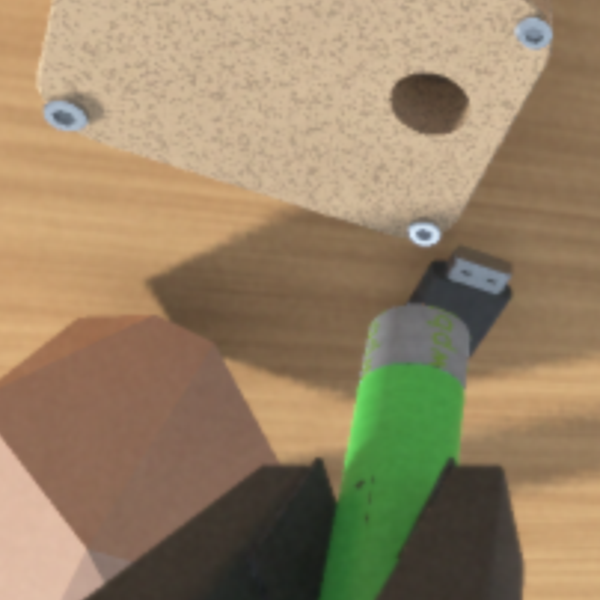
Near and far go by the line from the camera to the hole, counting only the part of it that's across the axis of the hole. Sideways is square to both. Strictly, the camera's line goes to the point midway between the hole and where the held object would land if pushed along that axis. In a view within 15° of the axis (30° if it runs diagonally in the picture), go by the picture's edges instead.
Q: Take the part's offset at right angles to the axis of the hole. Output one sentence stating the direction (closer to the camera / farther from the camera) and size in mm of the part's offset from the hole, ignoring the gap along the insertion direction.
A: The part is 4 mm closer to the camera.
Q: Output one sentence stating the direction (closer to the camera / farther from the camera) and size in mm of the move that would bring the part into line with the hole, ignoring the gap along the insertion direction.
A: Move it 4 mm farther from the camera.
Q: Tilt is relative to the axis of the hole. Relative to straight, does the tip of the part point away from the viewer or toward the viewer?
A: toward
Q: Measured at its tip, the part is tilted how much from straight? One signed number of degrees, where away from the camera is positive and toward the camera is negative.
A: -2°
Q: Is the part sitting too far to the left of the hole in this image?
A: No
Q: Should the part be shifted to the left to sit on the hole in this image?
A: Yes
